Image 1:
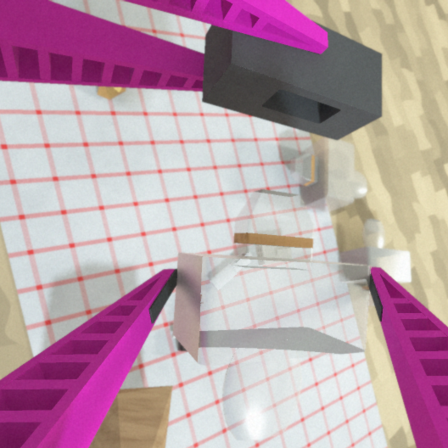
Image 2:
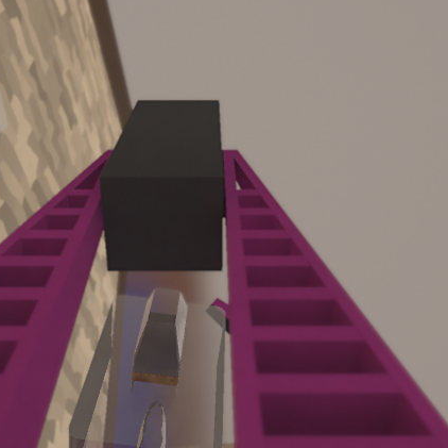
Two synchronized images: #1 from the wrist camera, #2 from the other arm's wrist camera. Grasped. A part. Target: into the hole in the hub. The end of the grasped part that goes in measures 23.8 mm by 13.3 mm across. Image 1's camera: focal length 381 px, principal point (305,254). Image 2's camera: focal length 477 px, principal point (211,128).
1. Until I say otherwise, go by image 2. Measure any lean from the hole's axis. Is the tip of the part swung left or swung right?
It's swung right.
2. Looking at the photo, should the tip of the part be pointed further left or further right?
It should be pointed further left.
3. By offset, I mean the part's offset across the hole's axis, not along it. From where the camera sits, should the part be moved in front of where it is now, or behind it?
behind
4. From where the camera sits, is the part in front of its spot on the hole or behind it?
in front
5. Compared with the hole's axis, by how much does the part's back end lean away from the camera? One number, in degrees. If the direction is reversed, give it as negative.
1
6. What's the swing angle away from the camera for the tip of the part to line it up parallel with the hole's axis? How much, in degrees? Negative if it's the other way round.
1
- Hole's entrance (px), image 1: (301,108)
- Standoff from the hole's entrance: 29.2 mm
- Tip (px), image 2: (164,304)
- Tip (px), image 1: (276,193)
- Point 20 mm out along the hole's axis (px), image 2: (183,266)
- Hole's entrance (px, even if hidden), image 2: (182,206)
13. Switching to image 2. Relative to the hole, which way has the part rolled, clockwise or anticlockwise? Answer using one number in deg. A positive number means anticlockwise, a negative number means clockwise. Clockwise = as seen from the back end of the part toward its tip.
3
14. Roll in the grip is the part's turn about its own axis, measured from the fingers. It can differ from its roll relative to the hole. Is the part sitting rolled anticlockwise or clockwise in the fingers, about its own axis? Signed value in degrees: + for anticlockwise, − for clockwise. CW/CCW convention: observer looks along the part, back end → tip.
-29
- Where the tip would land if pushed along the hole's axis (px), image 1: (279,109)
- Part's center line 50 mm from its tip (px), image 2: (153,424)
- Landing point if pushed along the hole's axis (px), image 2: (161,217)
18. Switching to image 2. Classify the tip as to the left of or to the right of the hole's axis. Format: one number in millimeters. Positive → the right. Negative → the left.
-5.9
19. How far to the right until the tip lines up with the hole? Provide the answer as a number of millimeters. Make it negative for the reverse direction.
5.9
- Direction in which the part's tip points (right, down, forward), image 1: [0.07, -1.00, 0.00]
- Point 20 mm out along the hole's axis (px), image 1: (300,165)
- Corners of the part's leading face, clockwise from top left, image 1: (253,191), (262,188), (300,194), (290,197)
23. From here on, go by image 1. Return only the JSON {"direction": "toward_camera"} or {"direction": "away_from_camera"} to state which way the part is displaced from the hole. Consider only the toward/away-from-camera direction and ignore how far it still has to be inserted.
{"direction": "away_from_camera"}
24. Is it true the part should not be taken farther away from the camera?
Yes
